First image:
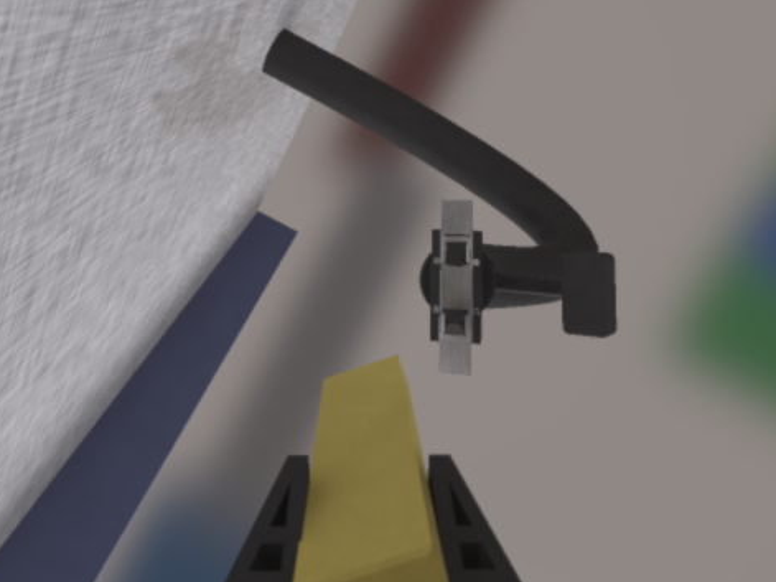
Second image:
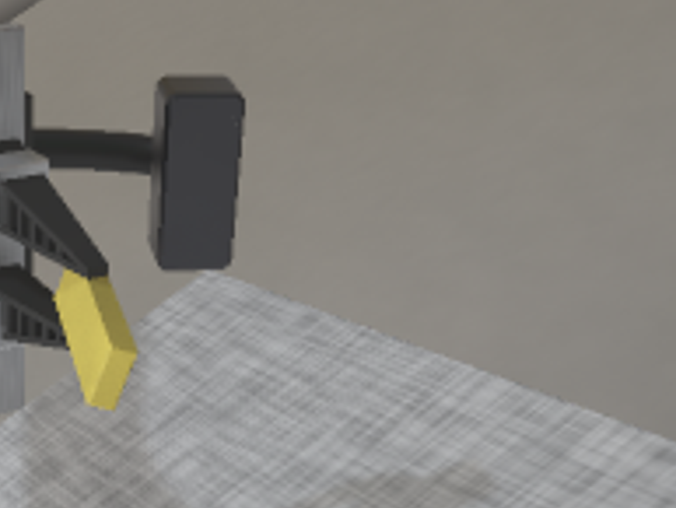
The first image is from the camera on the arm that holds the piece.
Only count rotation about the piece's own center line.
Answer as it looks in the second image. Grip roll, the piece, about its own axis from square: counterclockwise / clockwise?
clockwise

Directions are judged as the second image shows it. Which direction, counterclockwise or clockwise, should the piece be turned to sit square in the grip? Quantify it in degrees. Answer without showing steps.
18.5 degrees counterclockwise

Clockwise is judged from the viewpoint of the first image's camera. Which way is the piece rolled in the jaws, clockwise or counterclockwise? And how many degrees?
18.5 degrees counterclockwise
